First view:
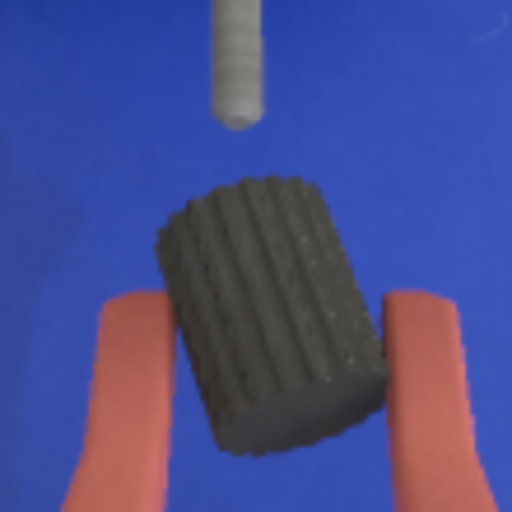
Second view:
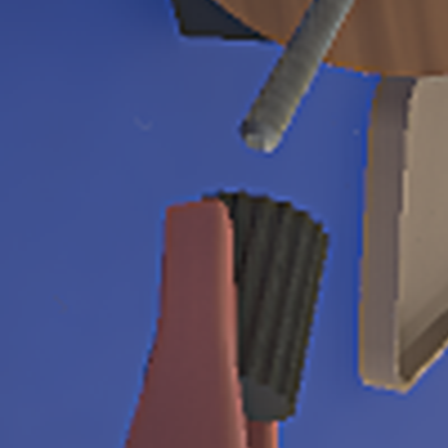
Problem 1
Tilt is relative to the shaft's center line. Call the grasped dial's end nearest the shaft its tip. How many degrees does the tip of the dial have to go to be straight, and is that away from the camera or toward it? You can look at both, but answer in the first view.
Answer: 5.0°, toward the camera

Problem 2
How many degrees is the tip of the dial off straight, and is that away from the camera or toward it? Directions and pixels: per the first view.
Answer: 5.0°, away from the camera

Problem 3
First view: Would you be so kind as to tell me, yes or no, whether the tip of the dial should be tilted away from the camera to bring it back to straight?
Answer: No

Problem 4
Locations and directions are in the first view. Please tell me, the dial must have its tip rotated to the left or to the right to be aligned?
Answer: To the right.

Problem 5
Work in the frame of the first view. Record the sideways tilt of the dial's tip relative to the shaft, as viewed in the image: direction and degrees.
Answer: Left, 15.9°

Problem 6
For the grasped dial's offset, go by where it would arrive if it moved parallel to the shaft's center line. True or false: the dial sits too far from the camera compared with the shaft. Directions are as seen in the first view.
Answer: False

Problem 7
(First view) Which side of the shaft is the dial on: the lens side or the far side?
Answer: the lens side

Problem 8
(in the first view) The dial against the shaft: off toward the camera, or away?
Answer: toward the camera
